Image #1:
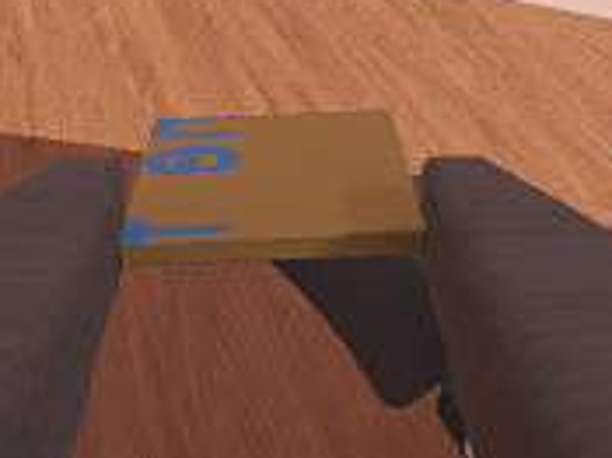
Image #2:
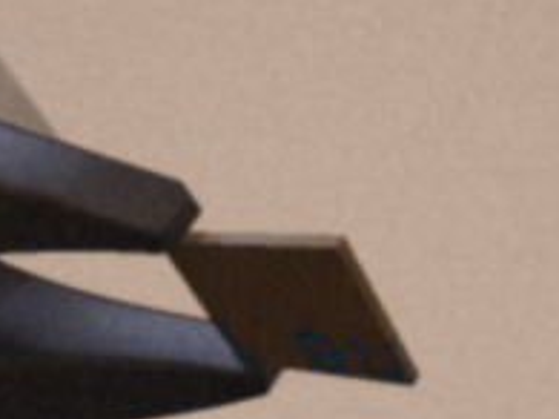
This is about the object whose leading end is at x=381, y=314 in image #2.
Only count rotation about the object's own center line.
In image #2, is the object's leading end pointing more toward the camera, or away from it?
toward
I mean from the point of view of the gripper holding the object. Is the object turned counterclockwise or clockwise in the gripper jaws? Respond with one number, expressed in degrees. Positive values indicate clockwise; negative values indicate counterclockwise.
-3
